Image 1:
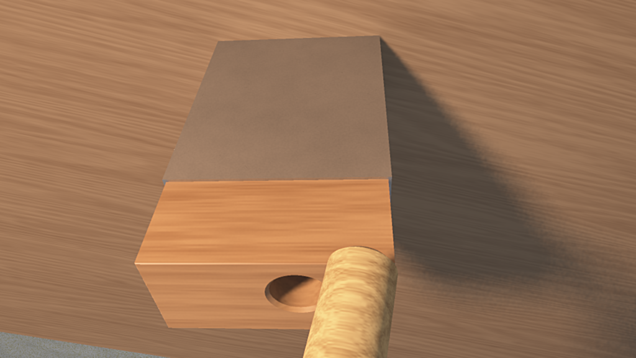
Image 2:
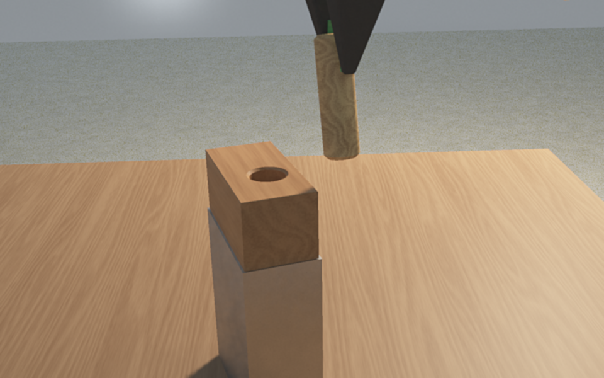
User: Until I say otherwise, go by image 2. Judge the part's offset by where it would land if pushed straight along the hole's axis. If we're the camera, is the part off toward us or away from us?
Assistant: toward us
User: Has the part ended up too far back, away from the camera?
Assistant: No
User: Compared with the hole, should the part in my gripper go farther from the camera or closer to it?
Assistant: It should go farther from the camera.
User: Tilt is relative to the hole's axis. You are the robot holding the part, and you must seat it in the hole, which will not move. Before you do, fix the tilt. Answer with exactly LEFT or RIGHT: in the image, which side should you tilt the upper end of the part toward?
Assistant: RIGHT
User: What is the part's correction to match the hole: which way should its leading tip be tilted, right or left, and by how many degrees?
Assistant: Left, 4.2 degrees
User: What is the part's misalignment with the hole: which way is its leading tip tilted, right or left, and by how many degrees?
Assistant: Right, 4.2 degrees
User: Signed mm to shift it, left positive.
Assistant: 41 mm
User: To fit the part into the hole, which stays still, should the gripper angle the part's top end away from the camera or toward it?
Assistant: Angle the top end 9.3 degrees toward the camera.
